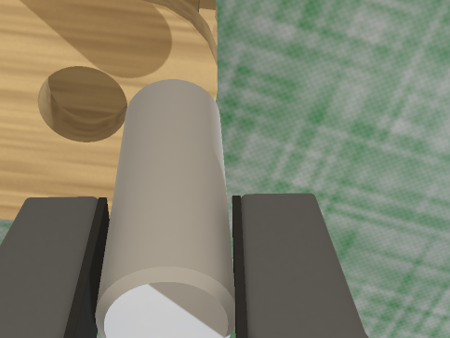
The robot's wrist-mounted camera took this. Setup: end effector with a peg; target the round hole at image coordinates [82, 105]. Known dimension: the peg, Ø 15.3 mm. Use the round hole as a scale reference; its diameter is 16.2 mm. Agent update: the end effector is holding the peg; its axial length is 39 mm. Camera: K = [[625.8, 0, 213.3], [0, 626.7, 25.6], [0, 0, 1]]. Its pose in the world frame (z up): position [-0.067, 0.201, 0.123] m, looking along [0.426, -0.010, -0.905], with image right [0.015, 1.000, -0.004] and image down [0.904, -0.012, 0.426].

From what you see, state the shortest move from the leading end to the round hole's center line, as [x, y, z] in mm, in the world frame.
[4.1, -17.2, 0.0]
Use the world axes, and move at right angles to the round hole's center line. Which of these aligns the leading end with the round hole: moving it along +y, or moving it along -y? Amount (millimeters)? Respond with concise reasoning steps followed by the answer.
Move right ≈ -15.4 mm, along [0.27, 0.96, 0.00]
Move farther from the camera ≈ 8.6 mm, along [0.96, -0.27, 0.00]
y: -15.4 × 0.96 + 8.6 × -0.27 = -17.1 mm
Answer: 17.1 mm -y
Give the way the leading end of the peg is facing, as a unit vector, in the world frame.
[-0.01, -0.04, -1.00]
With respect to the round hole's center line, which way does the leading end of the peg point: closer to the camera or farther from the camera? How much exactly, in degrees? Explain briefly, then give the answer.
Leading end at (173, 116)
30 mm back along its center line: (168, 258)
If it were straight, that would be at (157, 255)
The difference has a component of 0.4 px farther from the camera
At about 6.3 px/mm, that's 0.4 / 6.3 = 0.1 mm
Its back end leans asin(0.1 / 30) = 0° that way
Answer: 0°
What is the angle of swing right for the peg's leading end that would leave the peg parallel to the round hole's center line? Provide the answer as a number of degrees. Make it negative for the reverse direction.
3
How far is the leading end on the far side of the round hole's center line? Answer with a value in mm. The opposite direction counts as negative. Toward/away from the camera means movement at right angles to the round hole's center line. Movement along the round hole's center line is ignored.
-8.6
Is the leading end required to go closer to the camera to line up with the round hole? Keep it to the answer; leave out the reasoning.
no
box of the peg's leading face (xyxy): [132, 81, 213, 149]
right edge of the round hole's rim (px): (126, 115)
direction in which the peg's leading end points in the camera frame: [-0.04, -0.44, 0.90]
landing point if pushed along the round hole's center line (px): (176, 84)
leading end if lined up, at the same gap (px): (71, 138)
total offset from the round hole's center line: 17.6 mm
